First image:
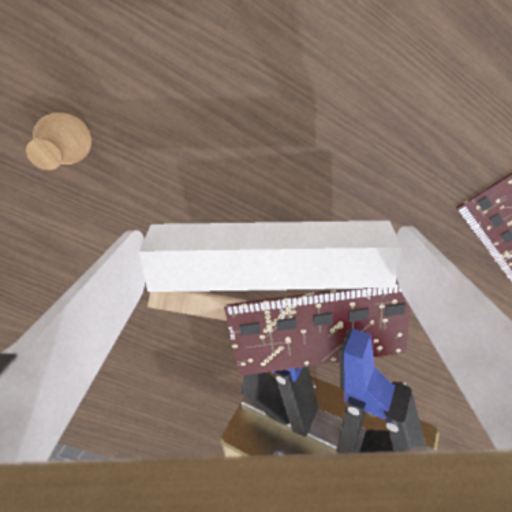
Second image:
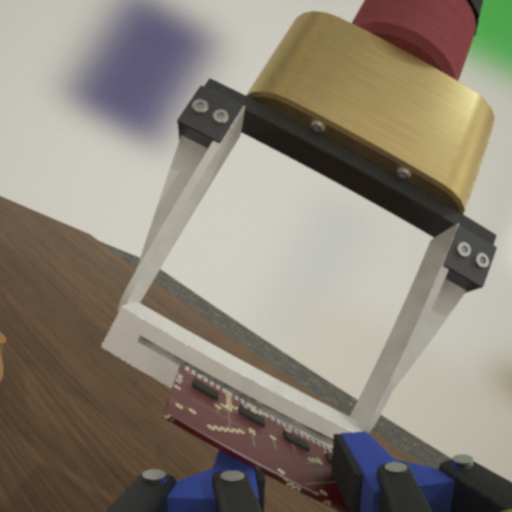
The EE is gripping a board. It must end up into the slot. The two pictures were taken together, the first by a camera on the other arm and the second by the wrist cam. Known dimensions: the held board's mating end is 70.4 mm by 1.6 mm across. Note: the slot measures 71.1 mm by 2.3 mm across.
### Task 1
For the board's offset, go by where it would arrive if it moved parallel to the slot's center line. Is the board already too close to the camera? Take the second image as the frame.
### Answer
No

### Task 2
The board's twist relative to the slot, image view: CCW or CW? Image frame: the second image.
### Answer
CW

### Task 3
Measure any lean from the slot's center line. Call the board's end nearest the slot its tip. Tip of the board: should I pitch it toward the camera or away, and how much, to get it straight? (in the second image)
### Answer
Away, 2.4°

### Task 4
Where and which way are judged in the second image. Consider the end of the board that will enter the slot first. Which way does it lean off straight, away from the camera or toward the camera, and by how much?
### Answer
Toward the camera, 2.4°

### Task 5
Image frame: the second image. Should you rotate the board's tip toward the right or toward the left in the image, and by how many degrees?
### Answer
Toward the right, 4.9°

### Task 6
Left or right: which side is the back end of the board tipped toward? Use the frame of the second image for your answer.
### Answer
Right

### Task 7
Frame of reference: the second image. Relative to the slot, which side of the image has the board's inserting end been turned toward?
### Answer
Left

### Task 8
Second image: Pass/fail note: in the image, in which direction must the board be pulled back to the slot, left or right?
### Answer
Left

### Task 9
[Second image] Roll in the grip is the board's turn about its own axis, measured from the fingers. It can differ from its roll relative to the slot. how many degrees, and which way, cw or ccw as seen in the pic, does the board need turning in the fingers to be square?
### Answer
32.0° ccw
